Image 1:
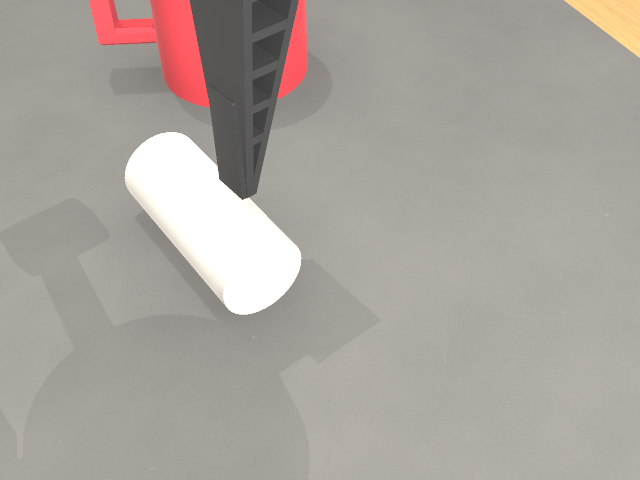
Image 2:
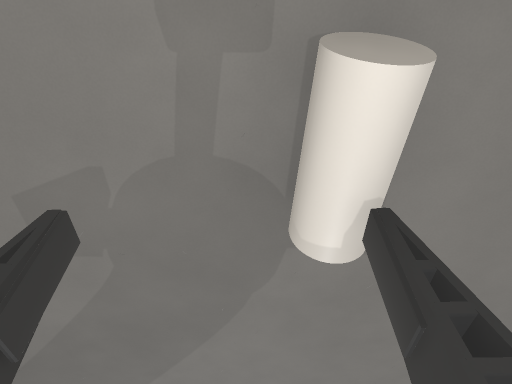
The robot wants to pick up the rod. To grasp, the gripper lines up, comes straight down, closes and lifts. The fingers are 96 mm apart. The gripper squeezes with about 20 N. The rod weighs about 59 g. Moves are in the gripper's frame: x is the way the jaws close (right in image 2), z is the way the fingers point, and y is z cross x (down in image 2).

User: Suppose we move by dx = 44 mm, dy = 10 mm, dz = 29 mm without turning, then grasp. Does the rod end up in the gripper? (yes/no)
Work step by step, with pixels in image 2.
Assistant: Open fingertips: (217, 196) and (447, 194)
Their height above the table: 9 mm
Way in: clear.
The fingers overlap it by 24 mm from their tips.
Width at the pads: 33 mm
Once gripped, the pads press on it head-on.
Weight: about 59 g
Center of mass: (347, 157), 23 mm horizontally from the middle of where it's gripped
The pads can hold that.
Answer: yes
